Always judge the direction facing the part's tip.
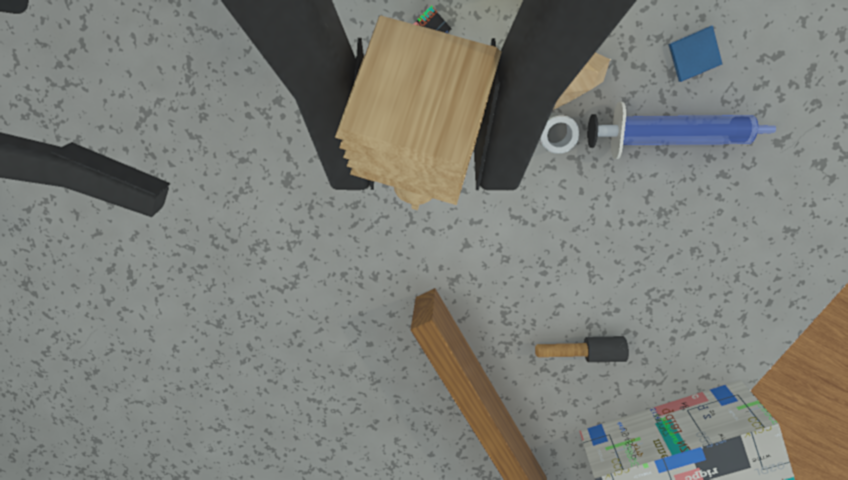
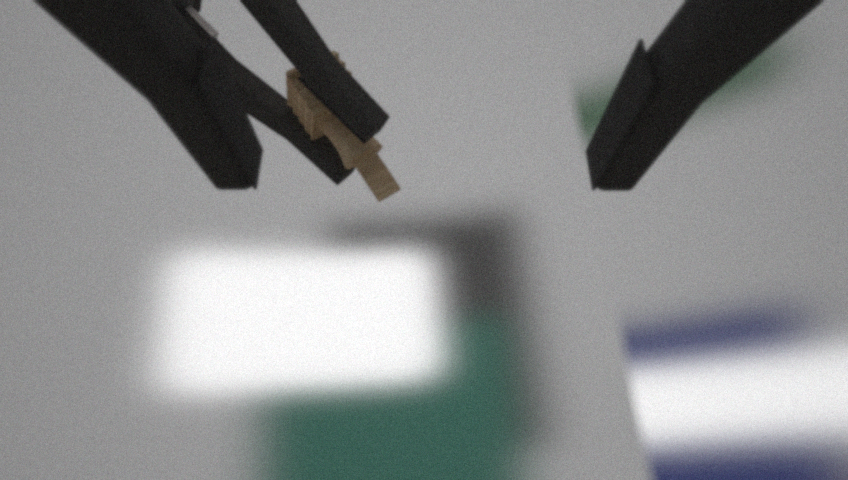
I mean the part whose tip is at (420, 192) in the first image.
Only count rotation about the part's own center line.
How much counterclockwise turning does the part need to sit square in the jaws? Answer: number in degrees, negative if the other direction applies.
-16.8
